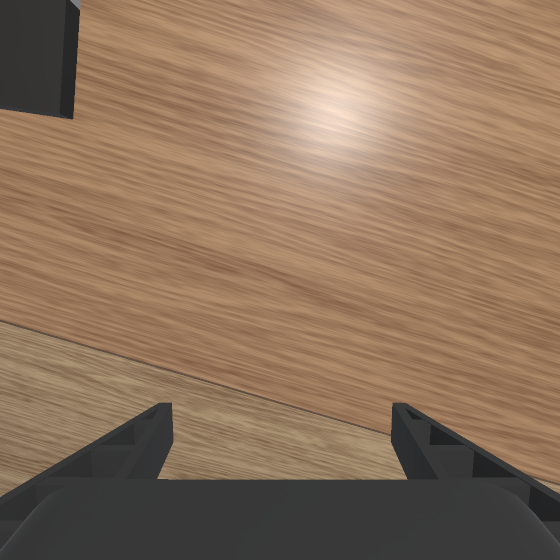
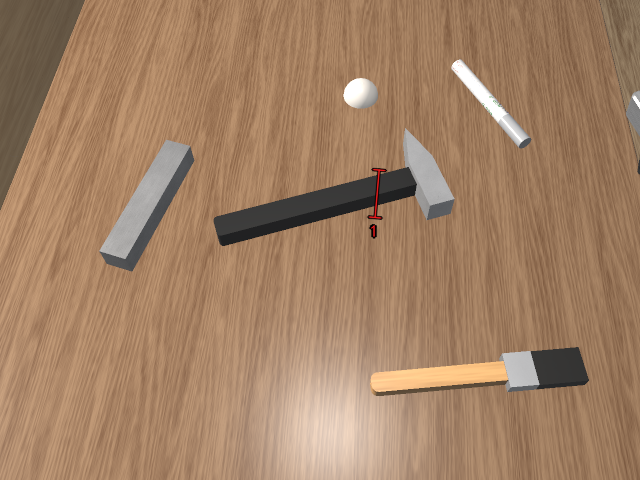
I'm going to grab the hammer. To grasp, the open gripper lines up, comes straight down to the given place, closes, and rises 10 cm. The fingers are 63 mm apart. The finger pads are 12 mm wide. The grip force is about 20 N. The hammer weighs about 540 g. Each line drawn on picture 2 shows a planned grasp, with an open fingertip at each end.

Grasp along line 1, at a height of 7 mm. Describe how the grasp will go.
It swings in the fingers, since they grip too far from its center of mass.
